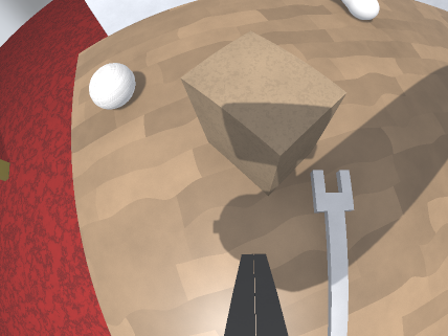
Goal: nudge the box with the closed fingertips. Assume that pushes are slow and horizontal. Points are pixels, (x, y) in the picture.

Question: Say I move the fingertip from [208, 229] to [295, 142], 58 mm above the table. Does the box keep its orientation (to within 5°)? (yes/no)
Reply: no
